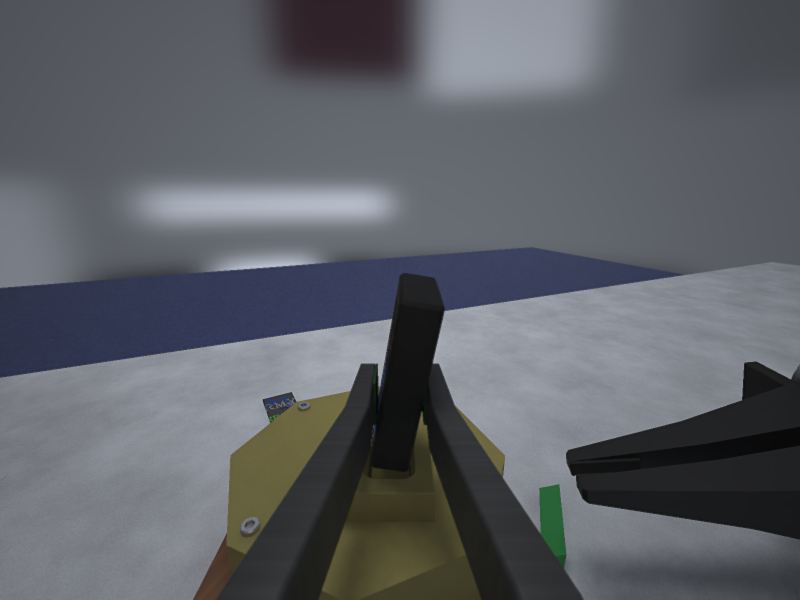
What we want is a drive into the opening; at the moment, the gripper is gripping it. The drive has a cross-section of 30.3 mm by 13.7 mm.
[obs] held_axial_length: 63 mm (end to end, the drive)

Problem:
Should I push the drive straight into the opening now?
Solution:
No. Tilt the drive's upper end 9° left and 4° to the far side, pivoting on its tip. Then guide it straight in.
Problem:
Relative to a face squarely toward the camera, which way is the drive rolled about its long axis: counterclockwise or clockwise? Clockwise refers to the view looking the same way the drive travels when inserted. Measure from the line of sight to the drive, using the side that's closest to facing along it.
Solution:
counterclockwise
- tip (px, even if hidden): [390, 441]
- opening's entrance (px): [390, 445]
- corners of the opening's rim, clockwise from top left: [373, 420], [408, 420], [410, 475], [367, 475]
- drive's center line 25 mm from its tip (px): [401, 386]
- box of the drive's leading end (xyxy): [372, 415, 405, 472]
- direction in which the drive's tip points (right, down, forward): [-0.17, 0.92, 0.35]
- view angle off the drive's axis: 49°
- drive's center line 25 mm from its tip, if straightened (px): [389, 382]
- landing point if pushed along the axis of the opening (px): [390, 445]
